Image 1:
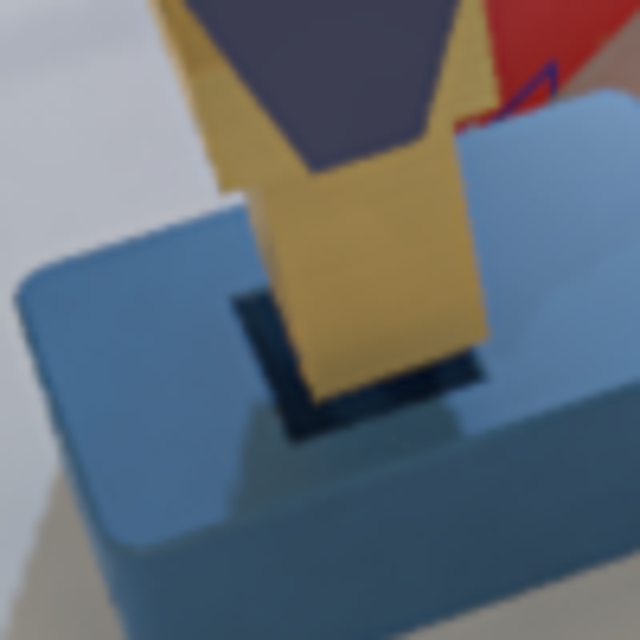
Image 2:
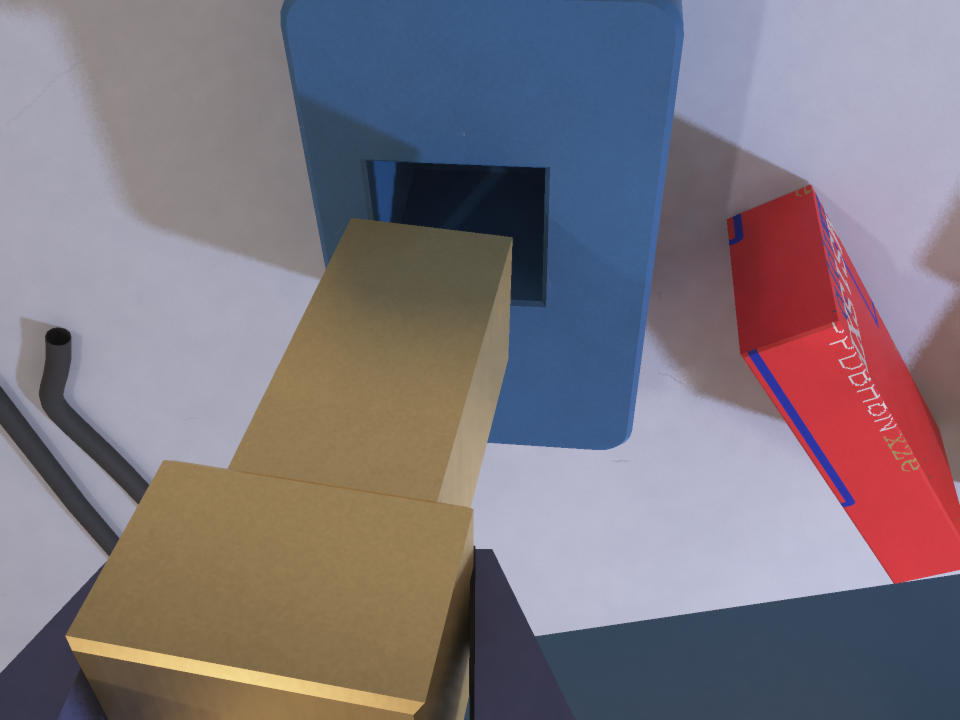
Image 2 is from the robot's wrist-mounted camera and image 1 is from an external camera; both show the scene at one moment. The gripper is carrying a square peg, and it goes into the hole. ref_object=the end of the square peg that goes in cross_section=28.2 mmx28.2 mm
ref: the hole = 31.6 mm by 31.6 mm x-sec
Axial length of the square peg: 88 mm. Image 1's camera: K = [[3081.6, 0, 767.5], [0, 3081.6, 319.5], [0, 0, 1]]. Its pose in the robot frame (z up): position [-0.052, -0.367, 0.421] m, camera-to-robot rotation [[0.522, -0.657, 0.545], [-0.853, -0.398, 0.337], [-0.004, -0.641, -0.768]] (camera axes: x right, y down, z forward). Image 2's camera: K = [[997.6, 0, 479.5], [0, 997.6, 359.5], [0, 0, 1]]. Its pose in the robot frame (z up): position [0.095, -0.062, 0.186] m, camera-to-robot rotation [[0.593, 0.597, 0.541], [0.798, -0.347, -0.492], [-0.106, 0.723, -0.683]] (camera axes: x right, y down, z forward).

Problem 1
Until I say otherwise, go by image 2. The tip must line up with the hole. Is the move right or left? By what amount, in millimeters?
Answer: Right, 2.6 mm

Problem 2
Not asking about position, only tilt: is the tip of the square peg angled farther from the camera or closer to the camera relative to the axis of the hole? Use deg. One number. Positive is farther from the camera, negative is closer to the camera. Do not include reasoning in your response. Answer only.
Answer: 2

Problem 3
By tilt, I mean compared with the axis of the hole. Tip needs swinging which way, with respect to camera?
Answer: Toward the camera.

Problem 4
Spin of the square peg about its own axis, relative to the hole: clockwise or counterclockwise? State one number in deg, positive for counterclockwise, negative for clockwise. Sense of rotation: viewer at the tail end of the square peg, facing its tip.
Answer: -1

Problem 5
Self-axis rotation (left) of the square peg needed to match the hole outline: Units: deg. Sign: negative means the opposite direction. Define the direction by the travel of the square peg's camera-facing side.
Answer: 1

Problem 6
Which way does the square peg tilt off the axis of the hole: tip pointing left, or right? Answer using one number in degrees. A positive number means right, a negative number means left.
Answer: 5

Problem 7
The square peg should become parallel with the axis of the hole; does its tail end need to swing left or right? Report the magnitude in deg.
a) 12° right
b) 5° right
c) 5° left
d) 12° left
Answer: b

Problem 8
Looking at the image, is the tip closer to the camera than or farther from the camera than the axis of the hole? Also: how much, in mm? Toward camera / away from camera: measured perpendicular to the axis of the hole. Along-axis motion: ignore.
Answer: Farther, 3.7 mm
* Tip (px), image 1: (374, 299)
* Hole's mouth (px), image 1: (357, 338)
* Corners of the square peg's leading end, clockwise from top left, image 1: (261, 260), (431, 203), (490, 339), (315, 399)
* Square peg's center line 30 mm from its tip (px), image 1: (348, 184)
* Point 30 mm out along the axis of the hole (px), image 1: (336, 212)
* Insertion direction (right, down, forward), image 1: [0.00, 0.64, 0.77]
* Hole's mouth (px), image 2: (458, 237)
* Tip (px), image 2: (433, 291)
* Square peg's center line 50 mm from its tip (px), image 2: (355, 508)
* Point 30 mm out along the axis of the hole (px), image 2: (436, 353)
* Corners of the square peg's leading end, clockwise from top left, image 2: (351, 217), (512, 237), (508, 358), (363, 338)
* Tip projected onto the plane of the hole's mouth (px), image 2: (441, 249)
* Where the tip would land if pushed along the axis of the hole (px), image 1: (382, 347)
